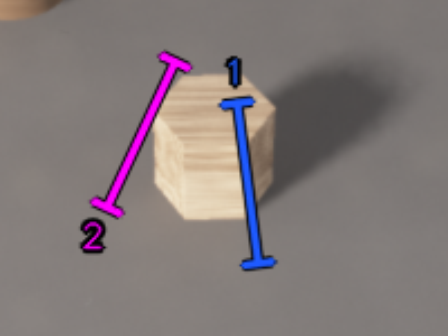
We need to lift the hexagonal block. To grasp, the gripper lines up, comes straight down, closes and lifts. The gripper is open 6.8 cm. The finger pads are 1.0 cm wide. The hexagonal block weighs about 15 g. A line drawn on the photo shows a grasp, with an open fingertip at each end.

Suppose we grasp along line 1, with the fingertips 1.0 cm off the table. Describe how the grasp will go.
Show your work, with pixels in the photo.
Open fingertips: (237, 103) and (258, 263)
Way in: clear.
The fingers overlap it by 2.0 cm from their tips.
Width at the pads: 3.0 cm
Once gripped, the pads press on it head-on.
Weight: about 15 g
Center of mass: (213, 146), 0.9 cm horizontally from the middle of where it's gripped
The pads can hold that.
Answer: It's held firmly, and lifts cleanly.
